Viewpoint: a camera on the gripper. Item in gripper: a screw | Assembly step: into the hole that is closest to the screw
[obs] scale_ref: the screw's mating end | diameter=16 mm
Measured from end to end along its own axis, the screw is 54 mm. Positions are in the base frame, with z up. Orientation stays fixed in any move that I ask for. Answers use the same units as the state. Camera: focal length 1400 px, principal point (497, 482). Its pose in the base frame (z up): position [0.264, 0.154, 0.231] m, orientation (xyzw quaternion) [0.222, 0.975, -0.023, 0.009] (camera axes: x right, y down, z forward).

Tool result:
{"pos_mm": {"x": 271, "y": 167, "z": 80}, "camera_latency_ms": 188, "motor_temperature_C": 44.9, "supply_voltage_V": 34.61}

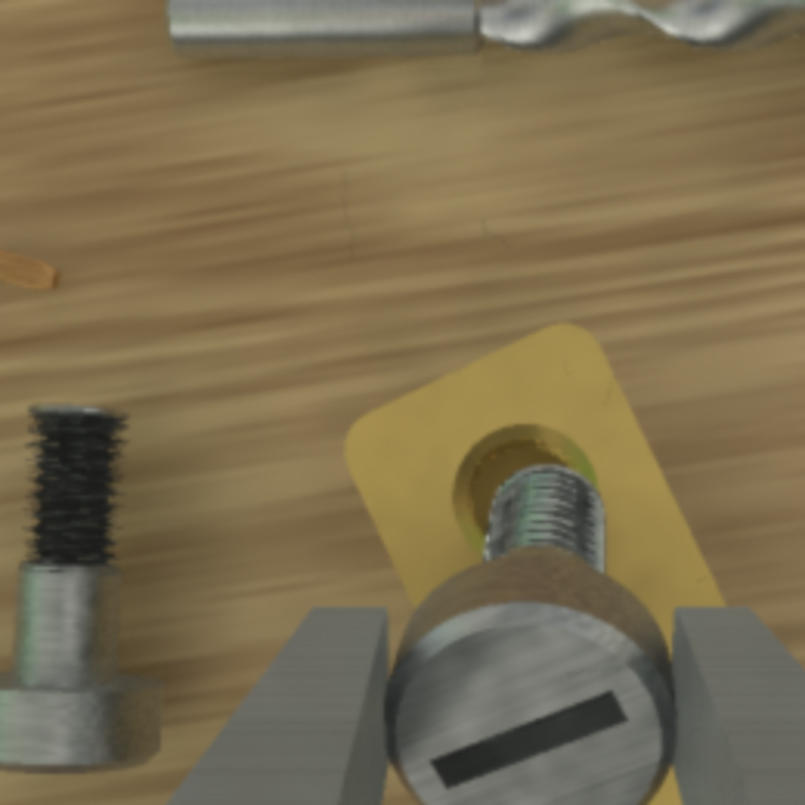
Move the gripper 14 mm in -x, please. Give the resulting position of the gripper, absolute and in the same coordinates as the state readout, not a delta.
{"x": 257, "y": 167, "z": 80}
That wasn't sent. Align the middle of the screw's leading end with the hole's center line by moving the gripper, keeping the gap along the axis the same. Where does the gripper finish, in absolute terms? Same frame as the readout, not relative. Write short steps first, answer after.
Now at {"x": 271, "y": 167, "z": 80}
Move by {"x": 2, "y": -4, "z": 0}
x: 271 + 2 = 273
y: 167 - 4 = 163
z: 80 + 0 = 80
Answer: {"x": 273, "y": 163, "z": 80}
